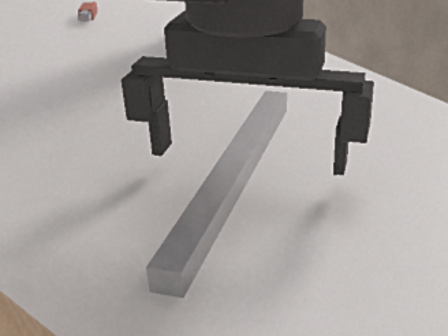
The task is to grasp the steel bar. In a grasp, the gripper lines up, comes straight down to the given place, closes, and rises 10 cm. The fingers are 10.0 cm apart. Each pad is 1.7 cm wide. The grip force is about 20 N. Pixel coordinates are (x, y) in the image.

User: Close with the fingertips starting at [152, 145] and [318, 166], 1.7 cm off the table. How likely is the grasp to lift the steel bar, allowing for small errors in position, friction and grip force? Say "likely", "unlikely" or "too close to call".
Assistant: unlikely
